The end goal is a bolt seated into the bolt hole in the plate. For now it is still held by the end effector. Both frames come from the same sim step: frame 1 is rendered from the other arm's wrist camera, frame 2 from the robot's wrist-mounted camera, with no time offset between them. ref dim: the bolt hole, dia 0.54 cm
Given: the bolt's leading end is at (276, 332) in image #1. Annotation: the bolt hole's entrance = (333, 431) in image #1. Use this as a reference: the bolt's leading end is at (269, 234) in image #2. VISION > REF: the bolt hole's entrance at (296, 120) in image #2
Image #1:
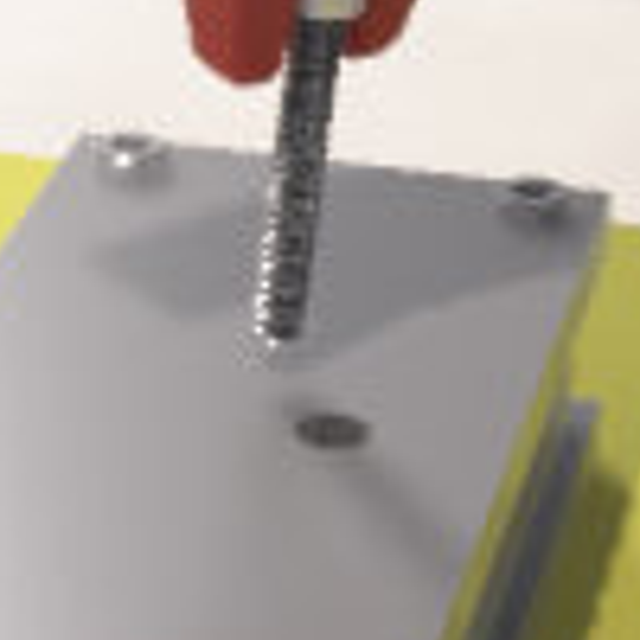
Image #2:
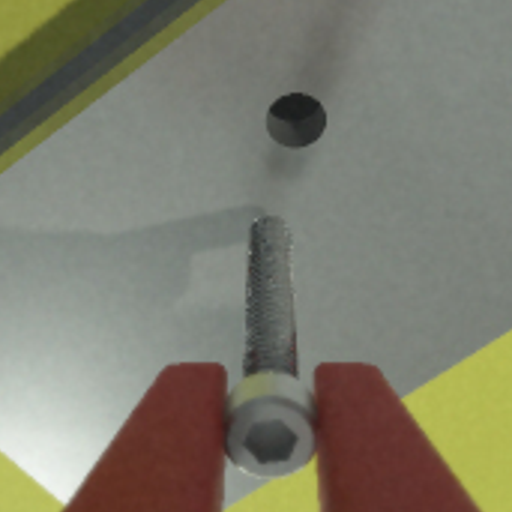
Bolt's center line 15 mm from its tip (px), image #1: (300, 148)
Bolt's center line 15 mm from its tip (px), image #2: (270, 321)
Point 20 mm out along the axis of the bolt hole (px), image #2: (311, 245)
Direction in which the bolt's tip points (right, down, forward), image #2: [0.01, -0.29, 0.96]
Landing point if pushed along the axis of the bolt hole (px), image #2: (268, 215)
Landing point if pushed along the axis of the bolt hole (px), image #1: (275, 372)
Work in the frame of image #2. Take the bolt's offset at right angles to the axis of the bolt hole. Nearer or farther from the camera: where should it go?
nearer
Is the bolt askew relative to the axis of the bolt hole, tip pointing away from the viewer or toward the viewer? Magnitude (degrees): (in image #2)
7 degrees away
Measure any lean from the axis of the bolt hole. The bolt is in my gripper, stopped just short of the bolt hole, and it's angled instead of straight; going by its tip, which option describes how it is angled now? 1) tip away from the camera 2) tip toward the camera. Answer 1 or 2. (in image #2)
1
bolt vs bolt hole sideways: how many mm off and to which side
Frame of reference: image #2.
3 mm, left
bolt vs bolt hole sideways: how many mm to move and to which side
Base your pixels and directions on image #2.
3 mm, right
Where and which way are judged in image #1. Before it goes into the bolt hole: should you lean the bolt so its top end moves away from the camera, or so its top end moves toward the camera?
away
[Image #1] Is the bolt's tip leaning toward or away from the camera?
It's leaning away from the camera.
